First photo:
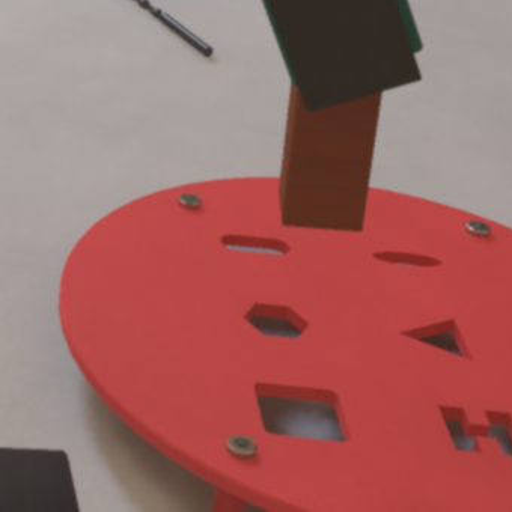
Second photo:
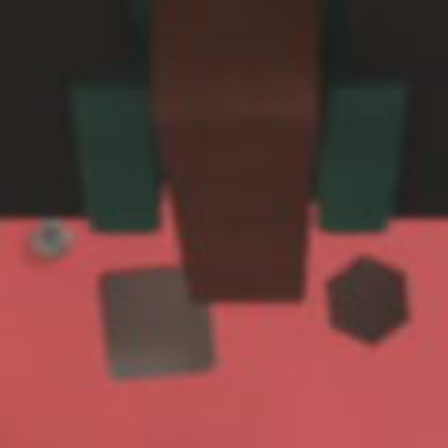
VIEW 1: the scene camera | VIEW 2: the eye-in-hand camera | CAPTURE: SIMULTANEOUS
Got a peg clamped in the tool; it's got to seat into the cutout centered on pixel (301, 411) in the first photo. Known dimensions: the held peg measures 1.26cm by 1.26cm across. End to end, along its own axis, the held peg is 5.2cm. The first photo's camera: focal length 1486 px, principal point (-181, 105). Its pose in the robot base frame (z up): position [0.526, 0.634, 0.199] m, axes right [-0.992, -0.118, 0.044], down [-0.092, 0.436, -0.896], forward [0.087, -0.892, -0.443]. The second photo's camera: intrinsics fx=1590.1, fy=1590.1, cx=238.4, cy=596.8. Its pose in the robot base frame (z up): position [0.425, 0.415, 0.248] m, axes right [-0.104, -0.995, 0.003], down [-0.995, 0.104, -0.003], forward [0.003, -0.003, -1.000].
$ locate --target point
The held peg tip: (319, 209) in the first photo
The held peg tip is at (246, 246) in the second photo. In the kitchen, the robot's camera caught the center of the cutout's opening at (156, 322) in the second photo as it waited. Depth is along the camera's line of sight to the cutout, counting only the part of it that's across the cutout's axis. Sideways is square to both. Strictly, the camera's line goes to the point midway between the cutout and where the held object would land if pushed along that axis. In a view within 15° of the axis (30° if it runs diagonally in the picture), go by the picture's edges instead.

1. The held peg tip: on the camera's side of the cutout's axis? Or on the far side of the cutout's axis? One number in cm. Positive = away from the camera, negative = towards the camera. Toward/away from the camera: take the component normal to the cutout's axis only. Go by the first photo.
+1.1

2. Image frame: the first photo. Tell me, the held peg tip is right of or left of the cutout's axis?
Left

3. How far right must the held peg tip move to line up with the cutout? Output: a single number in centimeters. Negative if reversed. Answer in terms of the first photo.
+0.4

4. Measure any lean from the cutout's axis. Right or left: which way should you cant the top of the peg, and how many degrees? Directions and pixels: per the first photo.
Right, 4 degrees

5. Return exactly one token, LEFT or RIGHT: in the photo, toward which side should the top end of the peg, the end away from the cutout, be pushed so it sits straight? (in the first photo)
RIGHT

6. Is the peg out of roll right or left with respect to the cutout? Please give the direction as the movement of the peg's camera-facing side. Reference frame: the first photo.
Left

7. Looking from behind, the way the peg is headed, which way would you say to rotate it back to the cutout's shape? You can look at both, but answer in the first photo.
Counterclockwise.
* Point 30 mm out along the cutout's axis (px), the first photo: (336, 261)
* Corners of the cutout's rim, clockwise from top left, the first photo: (252, 381), (336, 390), (353, 443), (264, 433)
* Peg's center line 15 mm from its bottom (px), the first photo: (329, 129)
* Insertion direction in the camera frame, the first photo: [-0.04, 0.90, 0.44]
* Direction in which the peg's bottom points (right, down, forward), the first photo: [0.04, 0.89, 0.45]
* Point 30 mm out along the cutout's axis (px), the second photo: (143, 273)
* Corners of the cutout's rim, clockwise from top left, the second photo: (95, 272), (206, 260), (217, 371), (106, 383)
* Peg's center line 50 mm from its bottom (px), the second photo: (235, 47)
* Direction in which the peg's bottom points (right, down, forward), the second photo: [0.02, 0.08, 1.00]
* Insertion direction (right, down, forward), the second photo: [0.00, 0.00, 1.00]
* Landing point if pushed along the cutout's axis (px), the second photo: (244, 303)
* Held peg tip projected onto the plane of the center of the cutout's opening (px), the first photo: (283, 370)

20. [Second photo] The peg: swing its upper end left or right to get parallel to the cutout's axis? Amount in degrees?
Right, 1°

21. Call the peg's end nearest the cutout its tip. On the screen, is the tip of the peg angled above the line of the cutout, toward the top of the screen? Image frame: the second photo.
No

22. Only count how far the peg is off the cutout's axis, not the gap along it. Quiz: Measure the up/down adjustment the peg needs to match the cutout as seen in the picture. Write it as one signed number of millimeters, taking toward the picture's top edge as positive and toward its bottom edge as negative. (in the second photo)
-2 mm

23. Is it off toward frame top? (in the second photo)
Yes
